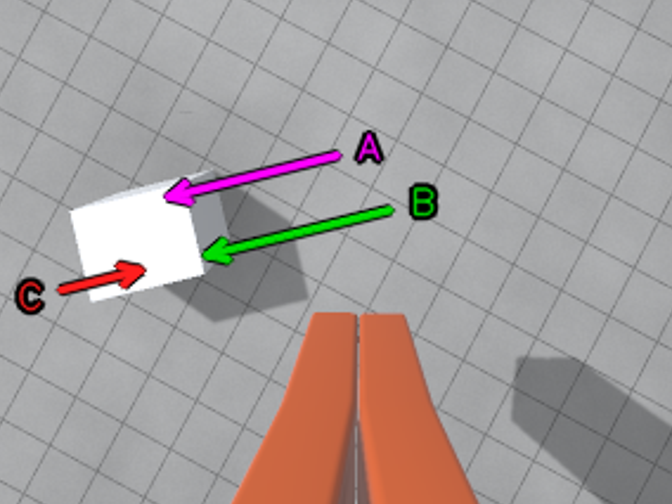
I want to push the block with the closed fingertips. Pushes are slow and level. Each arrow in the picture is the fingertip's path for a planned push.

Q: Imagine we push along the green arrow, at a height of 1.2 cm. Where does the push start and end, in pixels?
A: From [389, 210] to [207, 255]

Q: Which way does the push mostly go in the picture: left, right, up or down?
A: left

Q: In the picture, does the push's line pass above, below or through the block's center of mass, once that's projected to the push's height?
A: Below it

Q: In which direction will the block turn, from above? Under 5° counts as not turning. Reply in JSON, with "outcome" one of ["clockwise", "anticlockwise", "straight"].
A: {"outcome": "clockwise"}
